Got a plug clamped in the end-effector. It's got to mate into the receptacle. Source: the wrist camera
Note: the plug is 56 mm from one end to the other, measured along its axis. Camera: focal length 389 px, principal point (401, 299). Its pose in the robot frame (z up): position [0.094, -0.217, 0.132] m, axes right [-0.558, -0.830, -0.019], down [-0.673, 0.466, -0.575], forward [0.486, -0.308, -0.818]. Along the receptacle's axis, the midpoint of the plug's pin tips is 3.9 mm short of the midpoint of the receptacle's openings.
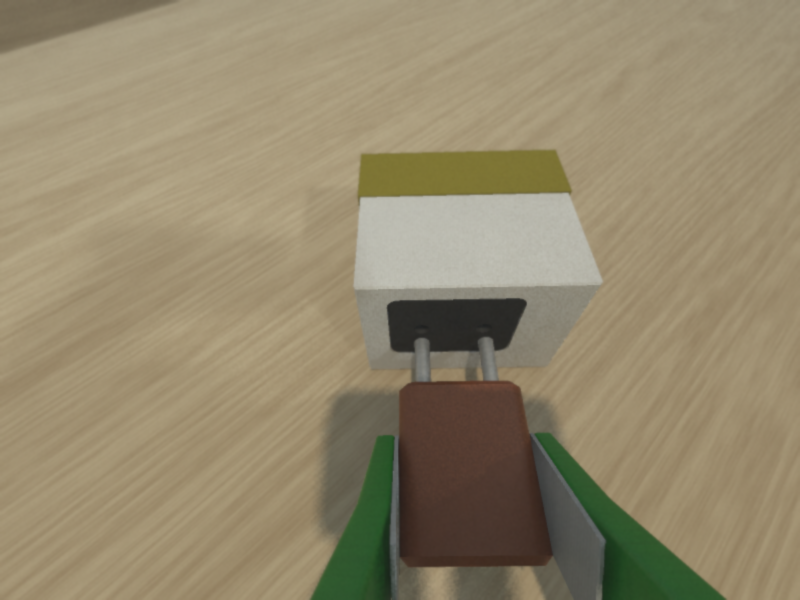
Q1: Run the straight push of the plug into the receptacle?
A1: Yes. It's lined up and straight, so slide it straight in.

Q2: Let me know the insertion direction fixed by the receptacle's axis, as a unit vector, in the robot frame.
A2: [0.84, -0.55, 0.00]

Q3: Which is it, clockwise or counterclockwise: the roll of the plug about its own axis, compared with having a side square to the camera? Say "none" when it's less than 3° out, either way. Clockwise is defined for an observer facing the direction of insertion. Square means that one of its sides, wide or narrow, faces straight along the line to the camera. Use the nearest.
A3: clockwise

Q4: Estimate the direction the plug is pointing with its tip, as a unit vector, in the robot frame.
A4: [0.83, -0.55, 0.00]

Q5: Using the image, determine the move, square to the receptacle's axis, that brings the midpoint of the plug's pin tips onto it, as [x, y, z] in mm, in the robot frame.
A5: [-0.1, -0.1, 0.0]

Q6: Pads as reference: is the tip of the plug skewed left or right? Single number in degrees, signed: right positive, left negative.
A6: 0
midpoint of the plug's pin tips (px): (453, 340)
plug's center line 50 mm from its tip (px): (471, 533)
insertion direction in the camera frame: [-0.01, -0.82, 0.57]
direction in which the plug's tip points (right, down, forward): [-0.01, -0.82, 0.57]
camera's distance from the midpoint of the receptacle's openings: 12.1 cm
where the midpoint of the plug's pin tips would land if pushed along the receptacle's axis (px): (452, 328)
